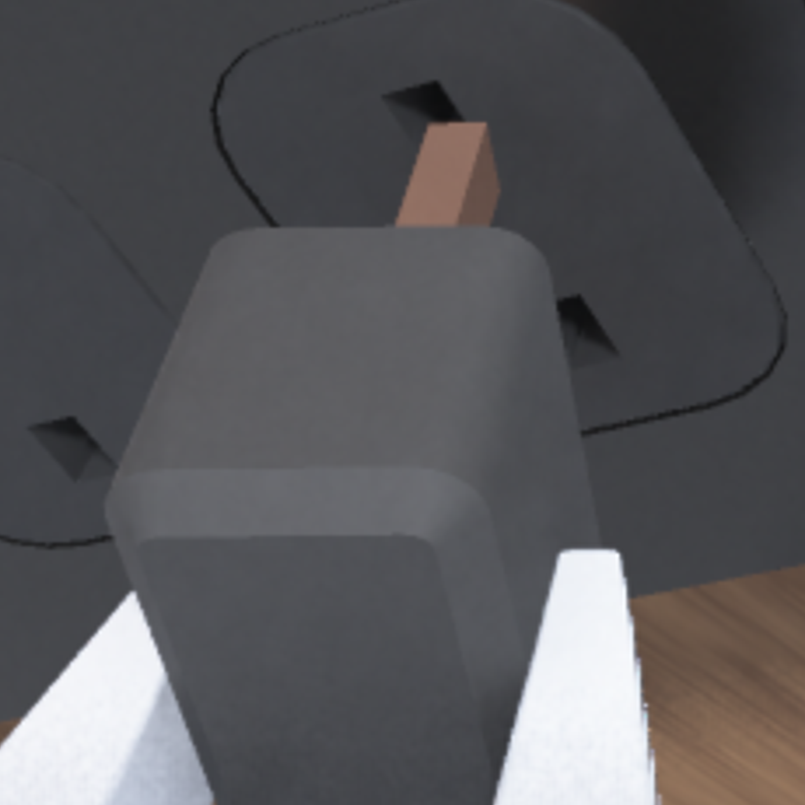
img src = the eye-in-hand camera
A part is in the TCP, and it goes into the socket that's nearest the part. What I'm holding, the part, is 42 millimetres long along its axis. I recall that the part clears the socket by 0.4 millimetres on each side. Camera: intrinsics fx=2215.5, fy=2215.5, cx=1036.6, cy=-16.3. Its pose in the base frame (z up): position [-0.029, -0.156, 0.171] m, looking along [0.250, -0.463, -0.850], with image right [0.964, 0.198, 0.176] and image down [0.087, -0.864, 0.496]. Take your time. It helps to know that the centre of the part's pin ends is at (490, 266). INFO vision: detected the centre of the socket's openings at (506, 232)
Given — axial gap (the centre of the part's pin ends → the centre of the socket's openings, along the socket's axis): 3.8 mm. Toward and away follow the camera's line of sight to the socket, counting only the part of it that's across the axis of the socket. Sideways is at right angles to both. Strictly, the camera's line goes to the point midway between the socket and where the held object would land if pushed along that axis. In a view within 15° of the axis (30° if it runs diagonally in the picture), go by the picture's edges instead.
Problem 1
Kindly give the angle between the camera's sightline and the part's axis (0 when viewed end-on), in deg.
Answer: 45
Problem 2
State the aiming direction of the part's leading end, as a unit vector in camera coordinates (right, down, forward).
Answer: [-0.01, -0.59, 0.81]
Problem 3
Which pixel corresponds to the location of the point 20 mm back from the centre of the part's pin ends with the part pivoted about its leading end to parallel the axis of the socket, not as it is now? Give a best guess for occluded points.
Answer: (407, 472)
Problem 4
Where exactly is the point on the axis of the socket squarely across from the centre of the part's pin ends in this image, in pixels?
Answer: (492, 267)
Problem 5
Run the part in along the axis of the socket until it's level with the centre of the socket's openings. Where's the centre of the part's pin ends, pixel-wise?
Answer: (504, 231)
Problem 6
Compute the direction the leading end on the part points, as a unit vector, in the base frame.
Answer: [0.14, 0.13, -0.98]
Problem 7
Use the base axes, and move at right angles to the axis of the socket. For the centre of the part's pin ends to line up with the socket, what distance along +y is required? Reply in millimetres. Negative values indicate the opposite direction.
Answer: 0
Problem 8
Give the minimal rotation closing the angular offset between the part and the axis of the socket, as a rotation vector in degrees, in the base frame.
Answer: [1, -5, -1]
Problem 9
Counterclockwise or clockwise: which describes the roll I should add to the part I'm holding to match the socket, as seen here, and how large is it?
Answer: Counterclockwise, 21°.
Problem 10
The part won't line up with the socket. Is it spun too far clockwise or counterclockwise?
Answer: It's spun 21° too far clockwise.
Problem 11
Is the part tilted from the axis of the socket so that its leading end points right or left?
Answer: Left
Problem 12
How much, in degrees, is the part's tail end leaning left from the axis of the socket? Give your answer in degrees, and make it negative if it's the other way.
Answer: -5
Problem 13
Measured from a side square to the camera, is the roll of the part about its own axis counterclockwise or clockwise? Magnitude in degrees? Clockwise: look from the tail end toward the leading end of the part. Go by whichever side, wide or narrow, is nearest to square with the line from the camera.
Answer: 20° counterclockwise
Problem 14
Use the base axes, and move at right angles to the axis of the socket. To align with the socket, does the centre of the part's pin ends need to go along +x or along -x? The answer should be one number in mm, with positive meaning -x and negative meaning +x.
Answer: 0
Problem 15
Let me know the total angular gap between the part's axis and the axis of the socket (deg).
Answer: 5
